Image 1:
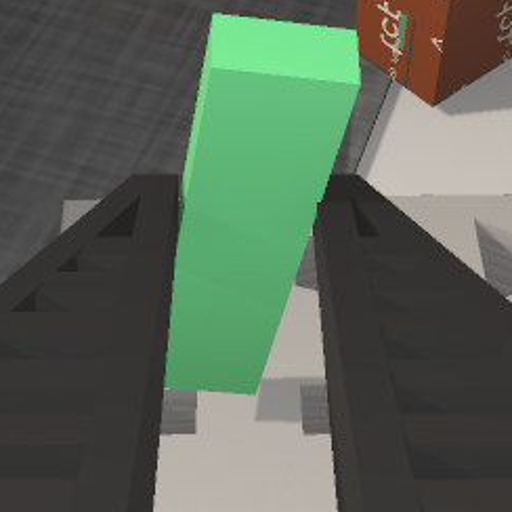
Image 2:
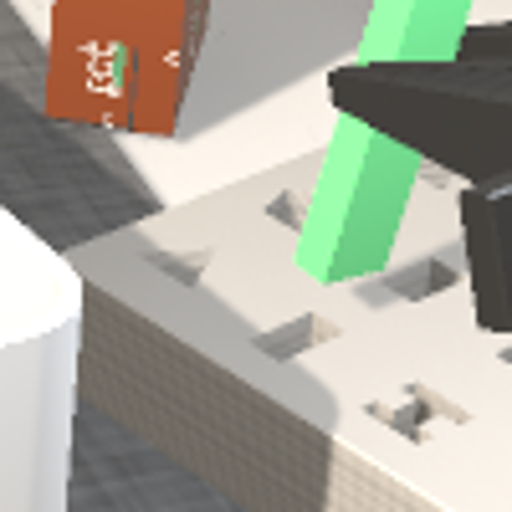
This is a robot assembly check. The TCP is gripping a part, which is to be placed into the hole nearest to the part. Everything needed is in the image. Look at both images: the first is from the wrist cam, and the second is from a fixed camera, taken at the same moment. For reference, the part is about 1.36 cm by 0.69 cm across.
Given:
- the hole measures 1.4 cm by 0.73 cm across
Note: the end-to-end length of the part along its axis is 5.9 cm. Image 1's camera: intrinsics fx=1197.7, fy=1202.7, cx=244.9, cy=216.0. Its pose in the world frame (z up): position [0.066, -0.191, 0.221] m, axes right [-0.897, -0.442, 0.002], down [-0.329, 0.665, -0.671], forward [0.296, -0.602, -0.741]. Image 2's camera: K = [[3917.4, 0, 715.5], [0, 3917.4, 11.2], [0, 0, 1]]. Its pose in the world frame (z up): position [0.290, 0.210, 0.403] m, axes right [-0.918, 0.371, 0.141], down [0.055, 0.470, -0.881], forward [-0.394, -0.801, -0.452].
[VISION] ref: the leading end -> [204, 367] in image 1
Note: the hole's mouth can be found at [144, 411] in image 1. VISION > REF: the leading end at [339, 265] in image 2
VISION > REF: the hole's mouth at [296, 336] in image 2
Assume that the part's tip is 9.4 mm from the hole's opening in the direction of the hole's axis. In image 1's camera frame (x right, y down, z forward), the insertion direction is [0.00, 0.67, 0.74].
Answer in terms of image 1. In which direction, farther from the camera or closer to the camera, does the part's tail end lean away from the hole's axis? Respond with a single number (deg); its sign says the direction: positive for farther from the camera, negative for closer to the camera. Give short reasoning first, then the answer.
Leading end at [204, 367]
50 mm back along its center line: [269, 112]
If it were straight, that would be at [191, 74]
The difference has a component of 37.5 px closer to the camera
At about 6.92 px/mm, that's 37.5 / 6.92 = 5.4 mm
Its tail end leans asin(5.4 / 50) = 6° that way, so its leading end points farther from the camera
=> -6
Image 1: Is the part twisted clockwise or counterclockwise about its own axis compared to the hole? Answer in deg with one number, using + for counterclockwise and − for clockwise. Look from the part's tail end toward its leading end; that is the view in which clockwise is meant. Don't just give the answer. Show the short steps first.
Across its leading end, its midline runs from [152, 363] to [255, 371]
Matched to the hole, that would run from [152, 363] to [255, 370]
So it's rolled about 1° clockwise
=> -1
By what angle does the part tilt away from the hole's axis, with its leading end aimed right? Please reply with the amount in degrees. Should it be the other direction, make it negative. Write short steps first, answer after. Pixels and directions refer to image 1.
Leading end at [204, 367]
50 mm back along its center line: [269, 112]
If it were straight, that would be at [191, 74]
The difference has a component of 72.3 px right
At about 10.18 px/mm, that's 72.3 / 10.18 = 7.1 mm
Its tail end leans asin(7.1 / 50) = 8° that way, so its leading end points left
=> -8
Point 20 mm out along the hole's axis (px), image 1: [134, 321]
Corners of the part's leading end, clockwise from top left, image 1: [153, 340], [255, 348], [255, 395], [150, 386]
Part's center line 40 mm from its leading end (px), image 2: [412, 37]
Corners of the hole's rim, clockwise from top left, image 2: [246, 341], [313, 311], [346, 332], [279, 362]
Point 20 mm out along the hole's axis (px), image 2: [309, 223]
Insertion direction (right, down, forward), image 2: [-0.14, 0.88, 0.45]
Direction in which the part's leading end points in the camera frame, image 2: [-0.31, 0.87, 0.39]
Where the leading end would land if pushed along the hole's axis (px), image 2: [333, 317]
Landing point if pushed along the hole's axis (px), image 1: [205, 407]
